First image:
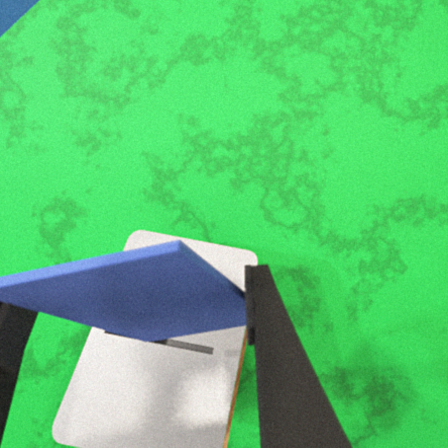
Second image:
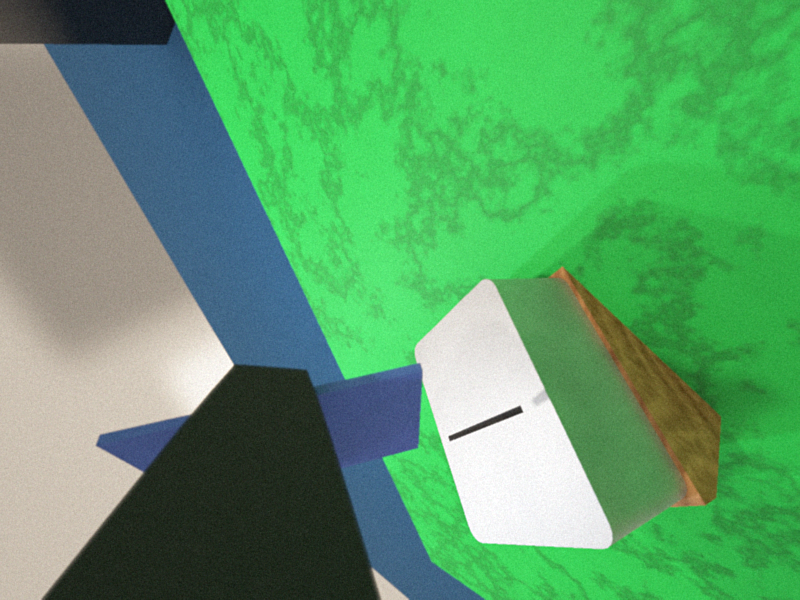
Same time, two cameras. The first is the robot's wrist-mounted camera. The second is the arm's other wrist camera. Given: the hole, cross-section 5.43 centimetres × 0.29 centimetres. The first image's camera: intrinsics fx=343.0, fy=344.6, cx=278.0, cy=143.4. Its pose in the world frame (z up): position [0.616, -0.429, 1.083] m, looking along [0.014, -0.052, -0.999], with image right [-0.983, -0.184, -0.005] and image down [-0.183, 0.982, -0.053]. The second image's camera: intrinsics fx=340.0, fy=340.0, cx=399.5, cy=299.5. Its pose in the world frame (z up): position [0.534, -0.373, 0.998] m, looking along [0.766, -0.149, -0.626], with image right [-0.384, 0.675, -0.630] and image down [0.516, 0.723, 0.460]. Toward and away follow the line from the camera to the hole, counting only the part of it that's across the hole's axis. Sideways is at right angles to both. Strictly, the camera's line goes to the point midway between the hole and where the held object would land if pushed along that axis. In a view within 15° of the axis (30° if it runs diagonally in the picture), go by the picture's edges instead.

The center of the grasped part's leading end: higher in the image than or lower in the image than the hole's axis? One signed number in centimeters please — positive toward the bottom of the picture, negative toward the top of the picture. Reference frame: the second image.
-1.0
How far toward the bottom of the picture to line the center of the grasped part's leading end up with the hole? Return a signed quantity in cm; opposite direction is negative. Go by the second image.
+1.0
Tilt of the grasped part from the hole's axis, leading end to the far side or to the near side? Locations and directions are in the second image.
near side
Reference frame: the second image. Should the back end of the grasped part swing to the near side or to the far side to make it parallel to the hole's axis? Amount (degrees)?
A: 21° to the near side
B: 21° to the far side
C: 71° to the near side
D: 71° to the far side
A
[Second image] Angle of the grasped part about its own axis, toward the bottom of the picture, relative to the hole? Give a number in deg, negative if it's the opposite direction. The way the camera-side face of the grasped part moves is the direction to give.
-15
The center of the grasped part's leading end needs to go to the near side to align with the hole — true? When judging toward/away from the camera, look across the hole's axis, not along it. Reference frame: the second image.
no
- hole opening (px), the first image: [158, 340]
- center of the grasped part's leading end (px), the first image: [207, 328]
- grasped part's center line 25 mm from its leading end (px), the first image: [177, 314]
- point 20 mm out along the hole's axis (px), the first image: [149, 338]
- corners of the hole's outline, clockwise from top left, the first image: [105, 326], [213, 347], [212, 354], [103, 333]
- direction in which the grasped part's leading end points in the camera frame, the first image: [0.26, 0.59, 0.76]
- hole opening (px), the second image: [480, 426]
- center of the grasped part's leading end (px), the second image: [419, 412]
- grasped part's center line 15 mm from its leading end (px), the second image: [372, 424]
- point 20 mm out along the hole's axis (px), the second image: [441, 437]
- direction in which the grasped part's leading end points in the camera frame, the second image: [0.97, -0.19, 0.15]
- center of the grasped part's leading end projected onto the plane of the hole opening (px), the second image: [512, 390]
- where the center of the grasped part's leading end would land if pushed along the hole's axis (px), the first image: [215, 334]
